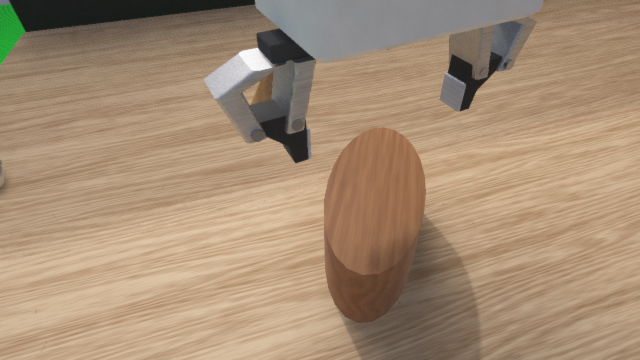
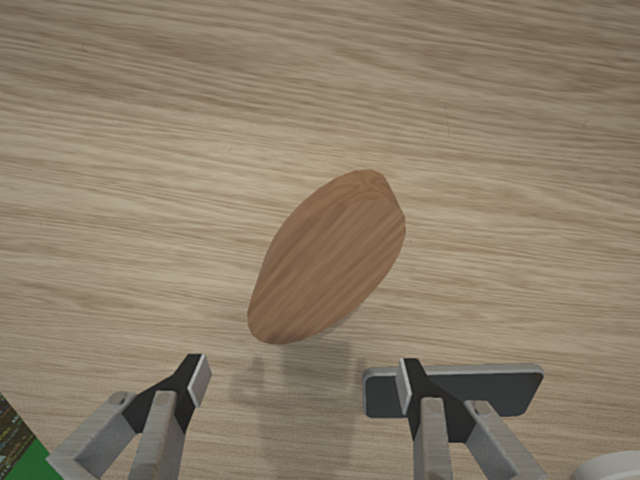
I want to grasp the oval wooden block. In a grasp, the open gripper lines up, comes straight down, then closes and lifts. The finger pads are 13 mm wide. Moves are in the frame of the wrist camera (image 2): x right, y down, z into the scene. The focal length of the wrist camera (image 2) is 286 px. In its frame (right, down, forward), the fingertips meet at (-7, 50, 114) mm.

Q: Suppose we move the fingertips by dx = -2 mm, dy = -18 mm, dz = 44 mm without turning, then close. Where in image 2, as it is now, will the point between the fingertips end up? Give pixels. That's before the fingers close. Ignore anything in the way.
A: (303, 298)

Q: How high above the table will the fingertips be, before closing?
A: 37 mm

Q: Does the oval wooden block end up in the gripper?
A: Yes.

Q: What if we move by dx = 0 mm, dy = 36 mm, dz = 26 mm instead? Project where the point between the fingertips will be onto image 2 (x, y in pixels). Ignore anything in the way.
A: (305, 416)

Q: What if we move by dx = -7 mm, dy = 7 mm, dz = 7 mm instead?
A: (285, 374)

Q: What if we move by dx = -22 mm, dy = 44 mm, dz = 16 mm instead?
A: (255, 446)

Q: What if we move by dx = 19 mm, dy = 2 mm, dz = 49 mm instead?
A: (340, 332)

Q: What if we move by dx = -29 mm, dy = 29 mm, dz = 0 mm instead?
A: (228, 437)

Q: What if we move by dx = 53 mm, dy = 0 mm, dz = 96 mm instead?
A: (382, 308)

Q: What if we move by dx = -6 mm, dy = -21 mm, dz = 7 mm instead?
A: (287, 309)

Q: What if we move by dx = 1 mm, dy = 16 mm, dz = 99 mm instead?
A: (312, 329)
